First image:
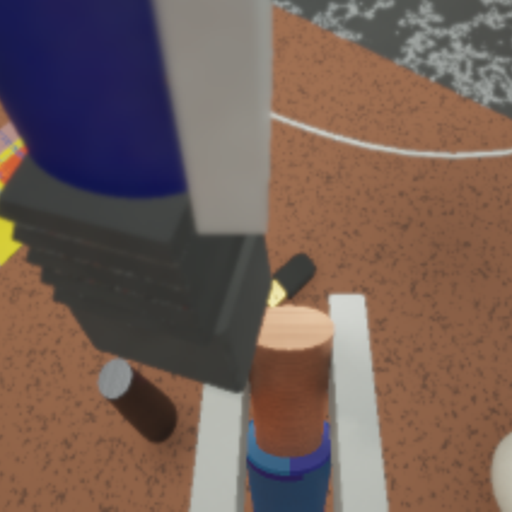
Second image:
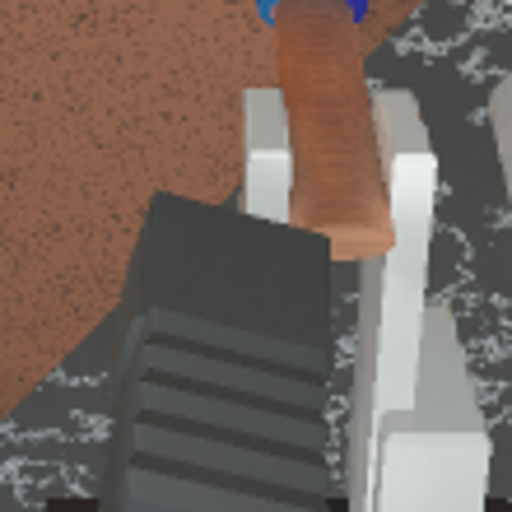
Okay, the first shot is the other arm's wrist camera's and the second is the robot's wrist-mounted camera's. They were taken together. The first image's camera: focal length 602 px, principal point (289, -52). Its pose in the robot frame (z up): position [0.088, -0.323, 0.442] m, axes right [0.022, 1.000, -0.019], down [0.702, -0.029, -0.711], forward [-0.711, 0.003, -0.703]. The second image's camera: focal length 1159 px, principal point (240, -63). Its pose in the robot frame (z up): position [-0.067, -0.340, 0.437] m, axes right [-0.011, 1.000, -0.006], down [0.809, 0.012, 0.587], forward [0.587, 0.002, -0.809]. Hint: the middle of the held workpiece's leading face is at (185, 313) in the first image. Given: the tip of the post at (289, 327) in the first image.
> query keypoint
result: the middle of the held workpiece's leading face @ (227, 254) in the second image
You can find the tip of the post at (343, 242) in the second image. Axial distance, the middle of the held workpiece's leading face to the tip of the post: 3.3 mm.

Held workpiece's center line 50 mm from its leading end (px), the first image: (109, 117)
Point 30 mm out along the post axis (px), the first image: (289, 232)
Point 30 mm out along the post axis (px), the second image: (368, 426)
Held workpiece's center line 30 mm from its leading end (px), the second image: (212, 445)
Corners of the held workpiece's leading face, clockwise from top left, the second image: (155, 187), (333, 235), (294, 317), (124, 273)
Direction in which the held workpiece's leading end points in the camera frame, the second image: [0.04, -0.48, 0.88]
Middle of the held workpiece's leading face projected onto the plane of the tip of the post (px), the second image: (226, 237)
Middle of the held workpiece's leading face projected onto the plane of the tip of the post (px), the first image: (188, 322)

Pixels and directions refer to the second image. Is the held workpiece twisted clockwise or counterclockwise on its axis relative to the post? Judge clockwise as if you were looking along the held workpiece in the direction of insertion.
Clockwise

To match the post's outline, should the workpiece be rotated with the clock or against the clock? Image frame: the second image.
against

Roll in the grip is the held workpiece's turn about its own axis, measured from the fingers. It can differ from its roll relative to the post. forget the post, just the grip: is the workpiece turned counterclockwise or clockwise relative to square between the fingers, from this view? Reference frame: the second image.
clockwise

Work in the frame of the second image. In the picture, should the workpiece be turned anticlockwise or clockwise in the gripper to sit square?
anticlockwise

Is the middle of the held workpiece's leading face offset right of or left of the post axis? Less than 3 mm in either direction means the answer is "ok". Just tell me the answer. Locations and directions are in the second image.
Left

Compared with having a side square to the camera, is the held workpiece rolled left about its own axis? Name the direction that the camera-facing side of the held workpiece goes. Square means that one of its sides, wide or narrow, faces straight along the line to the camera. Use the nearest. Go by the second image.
No

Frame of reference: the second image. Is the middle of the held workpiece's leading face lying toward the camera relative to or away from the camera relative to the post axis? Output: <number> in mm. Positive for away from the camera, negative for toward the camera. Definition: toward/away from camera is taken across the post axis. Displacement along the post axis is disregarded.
-2

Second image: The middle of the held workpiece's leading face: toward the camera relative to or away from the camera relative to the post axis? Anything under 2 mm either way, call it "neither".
Toward

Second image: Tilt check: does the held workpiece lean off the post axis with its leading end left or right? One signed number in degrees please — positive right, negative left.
3

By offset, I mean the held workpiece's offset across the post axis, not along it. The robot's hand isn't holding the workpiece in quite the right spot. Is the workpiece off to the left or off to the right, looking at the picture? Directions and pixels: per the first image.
It's off to the left.

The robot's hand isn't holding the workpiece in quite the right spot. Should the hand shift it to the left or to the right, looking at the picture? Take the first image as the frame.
It should shift it to the right.
